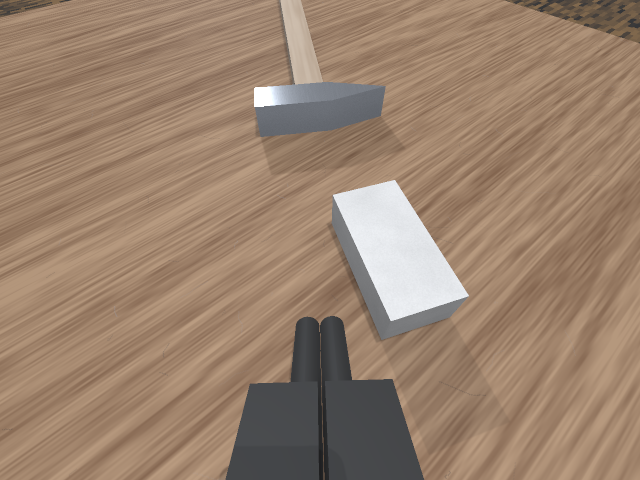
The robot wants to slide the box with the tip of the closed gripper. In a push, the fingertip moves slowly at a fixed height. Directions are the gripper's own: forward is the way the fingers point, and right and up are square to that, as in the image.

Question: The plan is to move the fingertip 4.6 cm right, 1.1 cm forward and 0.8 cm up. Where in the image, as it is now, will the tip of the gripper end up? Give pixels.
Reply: [418, 302]

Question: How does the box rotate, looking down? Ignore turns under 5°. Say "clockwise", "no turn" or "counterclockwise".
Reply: counterclockwise
